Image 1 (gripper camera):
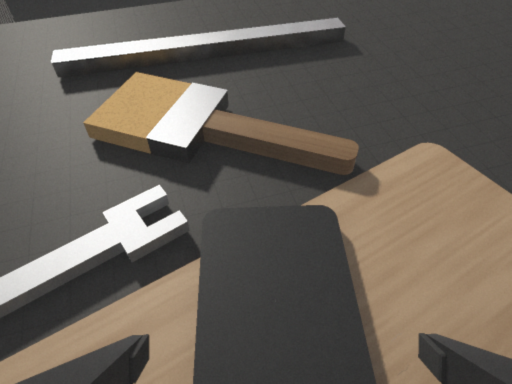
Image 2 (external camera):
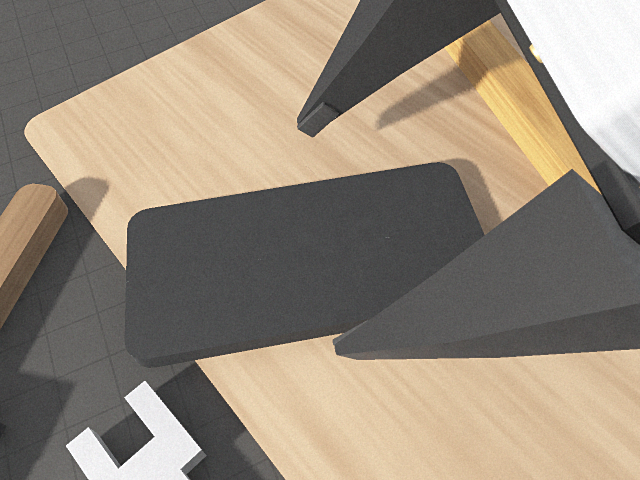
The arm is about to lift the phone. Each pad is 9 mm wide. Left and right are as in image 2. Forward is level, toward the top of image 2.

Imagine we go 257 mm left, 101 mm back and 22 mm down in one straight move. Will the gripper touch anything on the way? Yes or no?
Yes
